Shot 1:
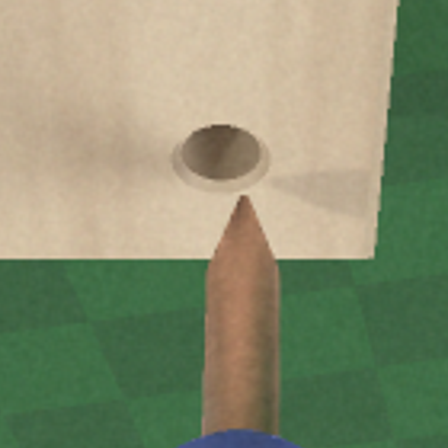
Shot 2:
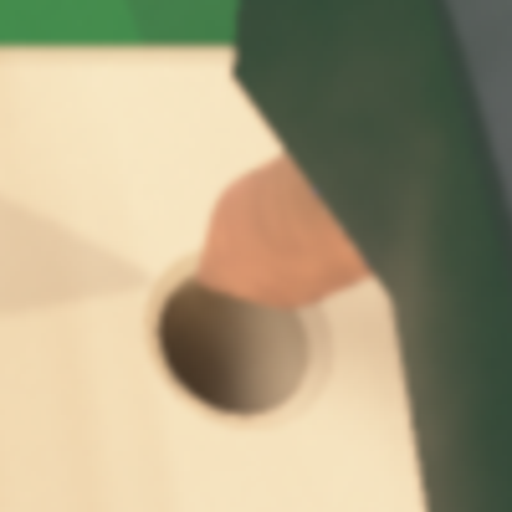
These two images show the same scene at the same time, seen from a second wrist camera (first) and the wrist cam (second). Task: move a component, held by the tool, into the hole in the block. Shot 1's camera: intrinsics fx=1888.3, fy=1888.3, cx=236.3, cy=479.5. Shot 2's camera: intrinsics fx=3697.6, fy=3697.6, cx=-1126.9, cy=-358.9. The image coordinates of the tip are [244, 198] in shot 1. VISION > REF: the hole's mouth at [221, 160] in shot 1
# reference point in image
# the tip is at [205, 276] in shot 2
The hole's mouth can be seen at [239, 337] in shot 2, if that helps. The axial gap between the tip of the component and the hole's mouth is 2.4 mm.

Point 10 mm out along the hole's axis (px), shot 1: [220, 250]
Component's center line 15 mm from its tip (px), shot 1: [242, 327]
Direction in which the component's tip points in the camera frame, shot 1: [0.01, -0.78, 0.63]
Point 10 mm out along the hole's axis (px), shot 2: [318, 277]
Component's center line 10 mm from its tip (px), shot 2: [289, 233]
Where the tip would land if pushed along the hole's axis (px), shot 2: [188, 290]
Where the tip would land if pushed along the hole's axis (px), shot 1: [244, 177]

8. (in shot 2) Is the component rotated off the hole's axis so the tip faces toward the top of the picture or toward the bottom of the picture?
Up

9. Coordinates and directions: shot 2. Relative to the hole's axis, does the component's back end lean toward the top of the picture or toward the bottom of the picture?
Down

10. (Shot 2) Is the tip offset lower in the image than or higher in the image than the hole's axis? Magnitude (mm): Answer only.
Higher, 2 mm

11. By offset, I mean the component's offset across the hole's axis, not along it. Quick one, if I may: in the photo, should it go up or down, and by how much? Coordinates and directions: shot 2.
Down, 2 mm

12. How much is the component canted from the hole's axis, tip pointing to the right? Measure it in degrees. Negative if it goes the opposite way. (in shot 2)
-1

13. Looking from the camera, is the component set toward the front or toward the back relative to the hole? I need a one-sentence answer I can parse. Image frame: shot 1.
It is set toward the back.

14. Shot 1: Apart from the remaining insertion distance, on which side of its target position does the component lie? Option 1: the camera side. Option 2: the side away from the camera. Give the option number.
2
